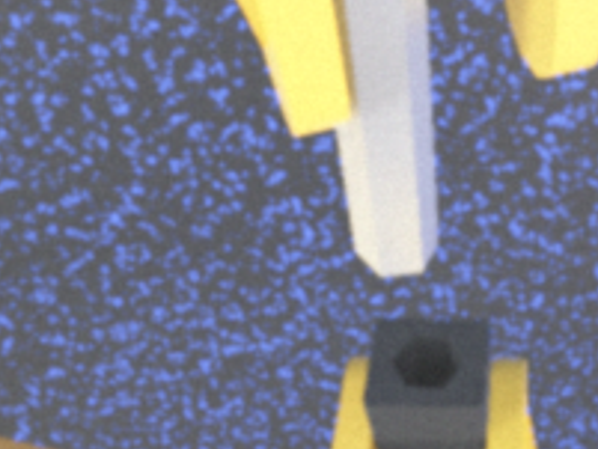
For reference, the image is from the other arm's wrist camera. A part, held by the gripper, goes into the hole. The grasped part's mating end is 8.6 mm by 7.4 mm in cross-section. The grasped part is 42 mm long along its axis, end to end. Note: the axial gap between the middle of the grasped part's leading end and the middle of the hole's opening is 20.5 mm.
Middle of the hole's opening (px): (428, 361)
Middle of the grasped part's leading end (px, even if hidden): (397, 250)
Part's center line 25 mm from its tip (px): (377, 57)
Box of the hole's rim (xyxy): [392, 335, 463, 387]
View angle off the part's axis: 41.0°
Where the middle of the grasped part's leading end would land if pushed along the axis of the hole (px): (418, 364)
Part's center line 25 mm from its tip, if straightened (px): (360, 48)
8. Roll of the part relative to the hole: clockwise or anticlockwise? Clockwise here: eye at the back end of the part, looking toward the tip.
Anticlockwise
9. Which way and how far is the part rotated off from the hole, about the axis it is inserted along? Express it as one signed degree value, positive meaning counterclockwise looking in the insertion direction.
+13.3°
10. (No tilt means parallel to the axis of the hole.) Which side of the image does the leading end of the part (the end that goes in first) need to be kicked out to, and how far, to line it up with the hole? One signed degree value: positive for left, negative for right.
-2.9°
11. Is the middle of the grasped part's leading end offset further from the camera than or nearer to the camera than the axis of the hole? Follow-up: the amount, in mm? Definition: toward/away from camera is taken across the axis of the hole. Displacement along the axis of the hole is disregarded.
0 mm
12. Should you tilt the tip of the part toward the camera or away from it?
toward
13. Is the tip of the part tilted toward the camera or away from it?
away
